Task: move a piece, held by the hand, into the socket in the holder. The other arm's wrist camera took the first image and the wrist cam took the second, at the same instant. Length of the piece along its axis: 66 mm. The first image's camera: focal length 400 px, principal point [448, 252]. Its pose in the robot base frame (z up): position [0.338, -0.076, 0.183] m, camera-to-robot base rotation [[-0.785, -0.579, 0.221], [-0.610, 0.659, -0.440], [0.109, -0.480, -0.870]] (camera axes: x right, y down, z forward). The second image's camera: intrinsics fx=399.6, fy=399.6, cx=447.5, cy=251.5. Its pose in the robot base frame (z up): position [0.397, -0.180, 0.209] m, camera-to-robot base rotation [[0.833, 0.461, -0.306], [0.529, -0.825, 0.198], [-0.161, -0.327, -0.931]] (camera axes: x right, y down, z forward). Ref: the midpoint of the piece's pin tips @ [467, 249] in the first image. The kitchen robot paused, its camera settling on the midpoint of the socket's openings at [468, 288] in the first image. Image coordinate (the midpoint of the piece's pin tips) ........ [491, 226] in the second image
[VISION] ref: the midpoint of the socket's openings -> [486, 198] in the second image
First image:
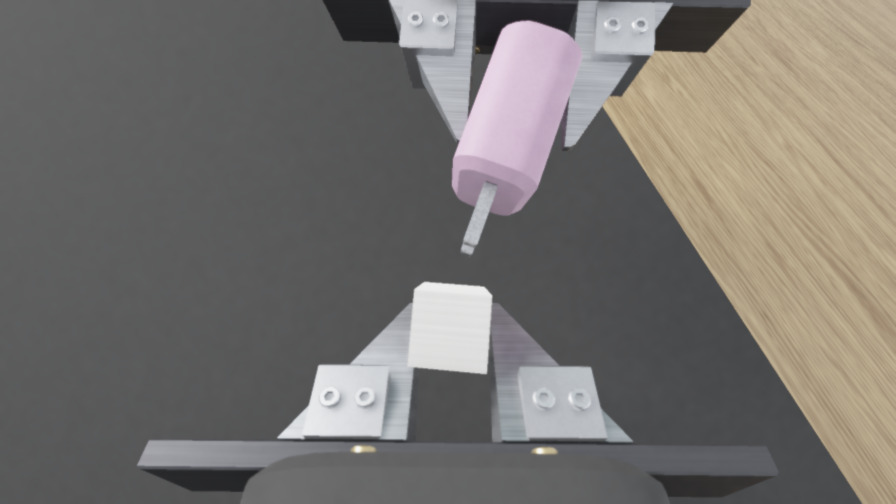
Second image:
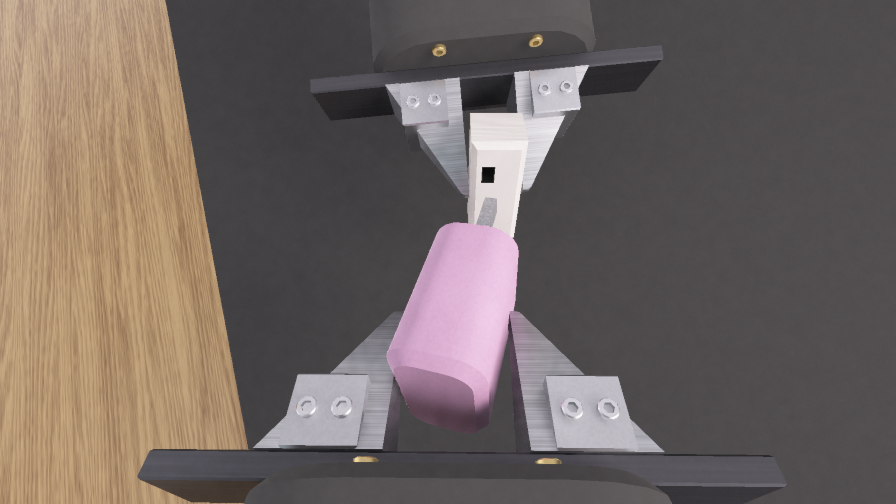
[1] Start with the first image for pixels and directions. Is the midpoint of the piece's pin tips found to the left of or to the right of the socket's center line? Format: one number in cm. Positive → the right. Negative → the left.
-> -0.1
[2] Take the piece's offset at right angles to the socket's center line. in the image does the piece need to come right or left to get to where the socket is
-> right
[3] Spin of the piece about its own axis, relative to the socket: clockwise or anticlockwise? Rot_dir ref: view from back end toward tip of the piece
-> anticlockwise
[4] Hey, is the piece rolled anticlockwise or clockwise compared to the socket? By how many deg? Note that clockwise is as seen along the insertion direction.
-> anticlockwise, 4.0 degrees
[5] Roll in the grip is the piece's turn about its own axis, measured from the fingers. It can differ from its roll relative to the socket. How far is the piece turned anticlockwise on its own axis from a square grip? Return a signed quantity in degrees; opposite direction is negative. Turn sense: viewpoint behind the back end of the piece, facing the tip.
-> 4.2
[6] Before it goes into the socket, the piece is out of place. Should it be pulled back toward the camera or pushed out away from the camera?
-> Pulled back
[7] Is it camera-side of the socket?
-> No.
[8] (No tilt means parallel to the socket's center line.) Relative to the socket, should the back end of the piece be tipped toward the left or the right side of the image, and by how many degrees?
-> Toward the left side, 15.4 degrees
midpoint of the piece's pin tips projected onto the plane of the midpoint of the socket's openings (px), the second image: [489, 204]
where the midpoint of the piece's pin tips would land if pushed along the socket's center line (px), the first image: [464, 288]
